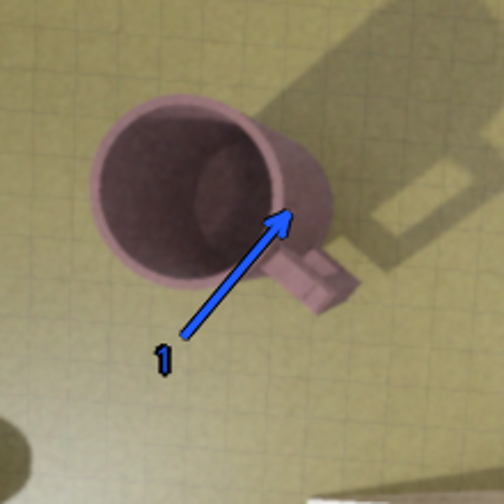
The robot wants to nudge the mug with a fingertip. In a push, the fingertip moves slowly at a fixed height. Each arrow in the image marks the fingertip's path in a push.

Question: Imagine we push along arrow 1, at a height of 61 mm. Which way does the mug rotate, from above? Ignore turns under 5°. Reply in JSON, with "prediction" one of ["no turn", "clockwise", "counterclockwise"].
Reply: {"prediction": "counterclockwise"}
